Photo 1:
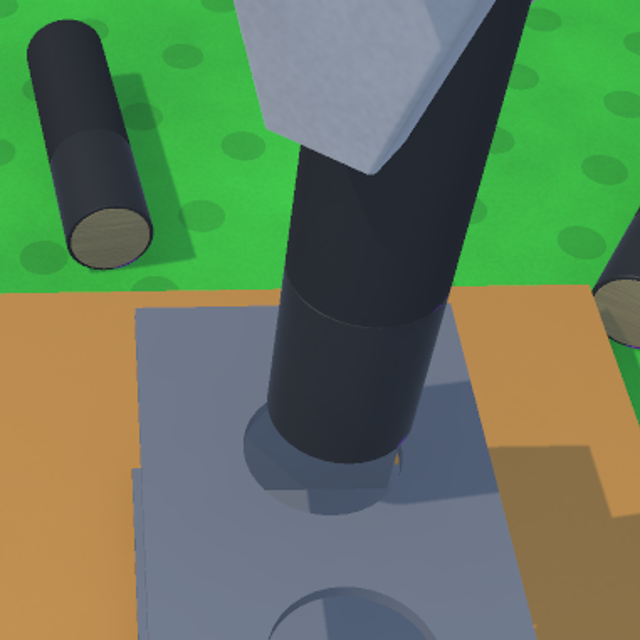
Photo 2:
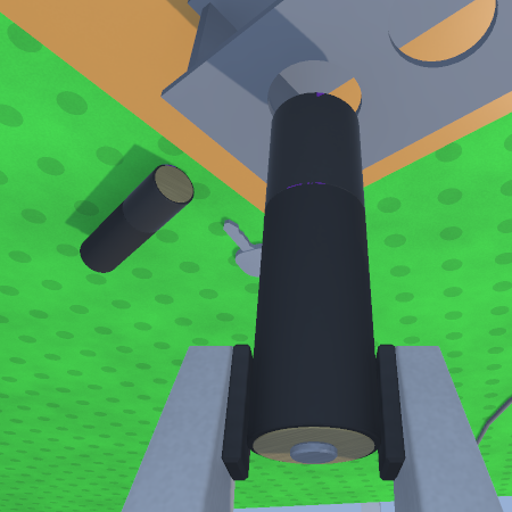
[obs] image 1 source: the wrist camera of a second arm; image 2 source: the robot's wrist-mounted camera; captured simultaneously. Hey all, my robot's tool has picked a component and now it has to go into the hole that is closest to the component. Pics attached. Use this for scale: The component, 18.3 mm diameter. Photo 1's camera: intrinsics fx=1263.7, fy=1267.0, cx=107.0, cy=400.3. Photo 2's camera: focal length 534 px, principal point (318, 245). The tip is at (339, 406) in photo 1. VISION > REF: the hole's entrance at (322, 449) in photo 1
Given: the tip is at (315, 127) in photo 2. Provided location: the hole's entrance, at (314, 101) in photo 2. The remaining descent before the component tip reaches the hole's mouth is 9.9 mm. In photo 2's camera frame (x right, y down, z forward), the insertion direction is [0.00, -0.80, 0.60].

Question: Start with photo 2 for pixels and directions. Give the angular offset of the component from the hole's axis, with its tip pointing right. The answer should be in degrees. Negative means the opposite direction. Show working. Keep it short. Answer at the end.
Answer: Tip at (315, 127)
50 mm back along its center line: (314, 346)
If it were straight, that would be at (313, 345)
The difference has a component of 0.4 px right
At about 6.57 px/mm, that's 0.4 / 6.57 = 0.1 mm
Its tail end leans asin(0.1 / 50) = 0° that way
Final answer: 0
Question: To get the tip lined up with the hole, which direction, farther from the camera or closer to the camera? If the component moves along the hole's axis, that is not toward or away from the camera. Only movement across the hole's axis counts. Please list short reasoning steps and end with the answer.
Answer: Photo 2: tip at (315, 127), hole at (314, 101)
Photo 1: tip at (339, 406), hole at (322, 449)
Let g be the gap along the axis, d the offset away from photo 2's camera, and s the offset to the right in photo 2
s ≈ 0.1 mm
In photo 2 it looks 5.2 mm out along the axis: 0.61 g + 0.79 d = 5.2
In photo 1 it looks 1.0 mm across the axis (right is positive): -0.93 d - 0.37 s = 1.0
Solving: g = 10.0 mm, d = -1.1 mm
Final answer: Farther
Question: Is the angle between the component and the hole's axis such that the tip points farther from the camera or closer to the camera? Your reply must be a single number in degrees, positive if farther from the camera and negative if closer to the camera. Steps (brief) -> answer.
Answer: Tip at (315, 127)
50 mm back along its center line: (314, 346)
If it were straight, that would be at (313, 345)
The difference has a component of 1.4 px farther from the camera
At about 2.98 px/mm, that's 1.4 / 2.98 = 0.5 mm
Its tail end leans asin(0.5 / 50) = 1° that way, so its tip points closer to the camera
Final answer: -1
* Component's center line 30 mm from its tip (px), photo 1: (376, 229)
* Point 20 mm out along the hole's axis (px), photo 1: (343, 348)
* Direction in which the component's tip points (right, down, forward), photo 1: [0.01, 0.63, 0.77]
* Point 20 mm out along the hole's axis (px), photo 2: (314, 165)
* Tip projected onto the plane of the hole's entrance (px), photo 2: (315, 97)
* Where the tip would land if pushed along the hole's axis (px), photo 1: (329, 454)
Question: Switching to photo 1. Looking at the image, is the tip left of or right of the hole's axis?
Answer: Right
